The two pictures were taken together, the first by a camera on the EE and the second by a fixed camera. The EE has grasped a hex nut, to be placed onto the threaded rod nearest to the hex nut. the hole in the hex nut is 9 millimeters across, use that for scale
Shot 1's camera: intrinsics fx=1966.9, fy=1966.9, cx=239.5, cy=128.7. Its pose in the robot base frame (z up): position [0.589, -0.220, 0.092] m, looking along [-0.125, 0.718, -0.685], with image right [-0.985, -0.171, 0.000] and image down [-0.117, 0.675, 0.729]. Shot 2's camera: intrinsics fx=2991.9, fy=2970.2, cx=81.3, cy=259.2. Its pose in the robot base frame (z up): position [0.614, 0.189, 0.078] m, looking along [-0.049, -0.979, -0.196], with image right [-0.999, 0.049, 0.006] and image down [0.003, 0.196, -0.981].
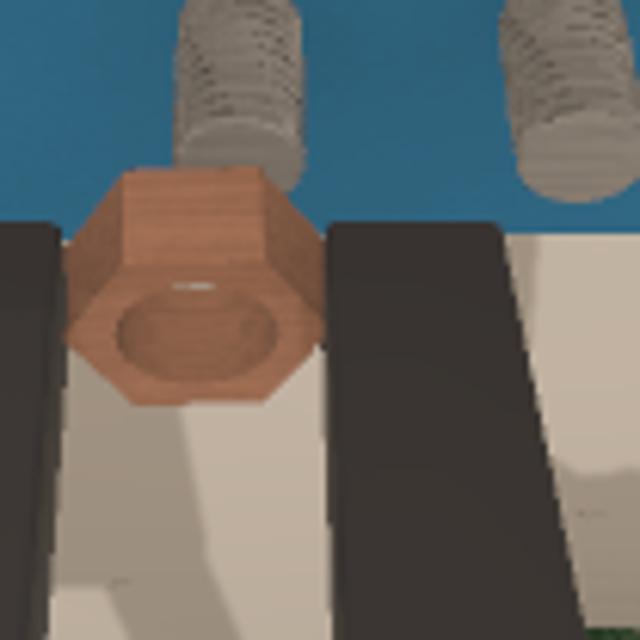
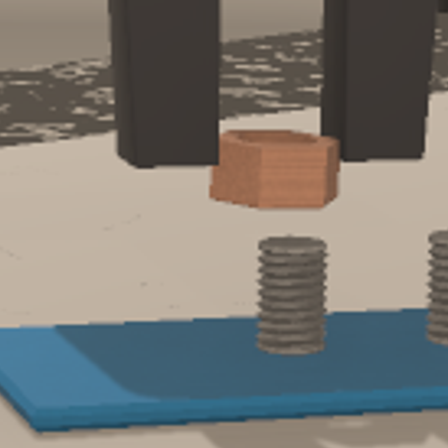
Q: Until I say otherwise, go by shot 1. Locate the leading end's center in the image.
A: (195, 240)
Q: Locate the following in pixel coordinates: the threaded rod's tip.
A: (239, 166)
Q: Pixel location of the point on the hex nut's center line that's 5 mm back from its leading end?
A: (196, 309)
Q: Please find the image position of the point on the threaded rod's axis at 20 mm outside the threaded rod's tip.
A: (239, 454)
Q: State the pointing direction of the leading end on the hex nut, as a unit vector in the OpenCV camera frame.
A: [-0.03, -0.73, 0.69]
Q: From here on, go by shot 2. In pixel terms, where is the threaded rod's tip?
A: (293, 242)
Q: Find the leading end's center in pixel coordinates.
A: (273, 199)
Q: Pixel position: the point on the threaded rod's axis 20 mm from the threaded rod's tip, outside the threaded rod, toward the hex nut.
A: (296, 64)
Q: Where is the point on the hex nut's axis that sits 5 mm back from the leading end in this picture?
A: (276, 155)
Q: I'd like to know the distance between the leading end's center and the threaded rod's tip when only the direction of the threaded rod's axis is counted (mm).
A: 5.1 mm
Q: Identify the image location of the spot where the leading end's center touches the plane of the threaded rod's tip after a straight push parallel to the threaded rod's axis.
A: (273, 244)
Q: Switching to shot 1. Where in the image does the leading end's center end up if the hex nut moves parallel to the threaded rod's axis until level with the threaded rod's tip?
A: (196, 174)
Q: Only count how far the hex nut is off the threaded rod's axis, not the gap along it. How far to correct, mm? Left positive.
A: -2.5 mm
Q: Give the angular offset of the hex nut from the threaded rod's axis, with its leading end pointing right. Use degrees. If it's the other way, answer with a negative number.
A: -2
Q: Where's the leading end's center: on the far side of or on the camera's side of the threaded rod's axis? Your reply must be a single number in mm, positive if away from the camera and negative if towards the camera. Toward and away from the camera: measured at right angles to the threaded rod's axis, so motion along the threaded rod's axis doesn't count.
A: 0.7
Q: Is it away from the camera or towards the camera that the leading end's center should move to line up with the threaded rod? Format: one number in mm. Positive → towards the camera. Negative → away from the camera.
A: 0.7
